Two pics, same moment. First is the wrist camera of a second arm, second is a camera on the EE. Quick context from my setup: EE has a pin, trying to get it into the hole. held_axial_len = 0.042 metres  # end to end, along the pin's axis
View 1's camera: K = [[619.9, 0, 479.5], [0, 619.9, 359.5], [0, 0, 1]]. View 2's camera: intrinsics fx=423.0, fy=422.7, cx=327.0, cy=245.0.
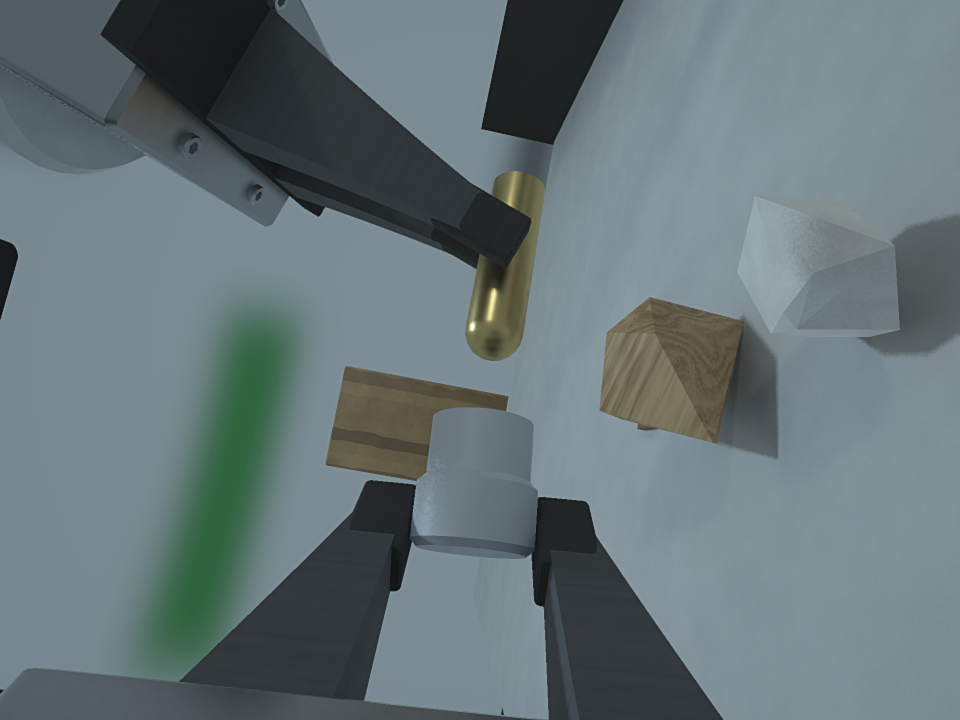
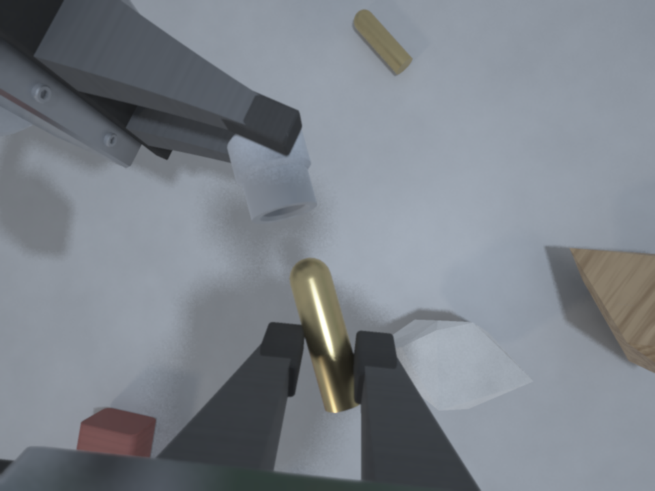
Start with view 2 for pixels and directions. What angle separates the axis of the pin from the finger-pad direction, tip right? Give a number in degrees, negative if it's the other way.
-21
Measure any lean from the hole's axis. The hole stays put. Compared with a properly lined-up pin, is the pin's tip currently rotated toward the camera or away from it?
The tip is rotated 4° toward the camera.
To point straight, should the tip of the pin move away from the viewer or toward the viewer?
away
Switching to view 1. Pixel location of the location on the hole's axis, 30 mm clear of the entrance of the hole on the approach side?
x=496, y=285
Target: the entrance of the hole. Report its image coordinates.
x=483, y=422
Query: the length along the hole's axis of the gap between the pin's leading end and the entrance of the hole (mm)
14.3 mm
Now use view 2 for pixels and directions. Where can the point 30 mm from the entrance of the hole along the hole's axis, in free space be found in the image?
x=312, y=313
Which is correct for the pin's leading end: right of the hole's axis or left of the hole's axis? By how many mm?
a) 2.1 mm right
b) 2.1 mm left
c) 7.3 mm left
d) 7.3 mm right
a
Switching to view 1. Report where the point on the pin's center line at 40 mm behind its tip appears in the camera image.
x=517, y=197
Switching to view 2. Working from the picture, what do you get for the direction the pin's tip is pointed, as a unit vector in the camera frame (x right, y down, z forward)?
[-0.27, -0.96, 0.03]
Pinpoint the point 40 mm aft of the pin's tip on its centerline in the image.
x=342, y=394
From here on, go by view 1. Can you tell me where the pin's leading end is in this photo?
x=489, y=358
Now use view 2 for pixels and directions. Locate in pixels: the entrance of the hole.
x=285, y=213
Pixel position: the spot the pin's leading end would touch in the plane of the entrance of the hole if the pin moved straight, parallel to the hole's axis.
x=291, y=211
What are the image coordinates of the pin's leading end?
x=304, y=258
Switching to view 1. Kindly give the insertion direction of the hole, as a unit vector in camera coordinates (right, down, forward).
[-0.09, 0.93, -0.36]
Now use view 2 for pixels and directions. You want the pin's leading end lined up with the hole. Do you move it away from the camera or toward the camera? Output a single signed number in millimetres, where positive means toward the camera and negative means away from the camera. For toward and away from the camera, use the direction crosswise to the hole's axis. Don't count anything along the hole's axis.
-0.1
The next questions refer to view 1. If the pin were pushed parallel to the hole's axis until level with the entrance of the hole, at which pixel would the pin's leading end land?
x=483, y=425
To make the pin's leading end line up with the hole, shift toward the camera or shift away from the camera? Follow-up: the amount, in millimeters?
toward, 2.1 mm
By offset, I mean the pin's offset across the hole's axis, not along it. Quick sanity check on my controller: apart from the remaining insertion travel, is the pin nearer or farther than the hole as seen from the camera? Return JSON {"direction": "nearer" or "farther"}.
{"direction": "farther"}
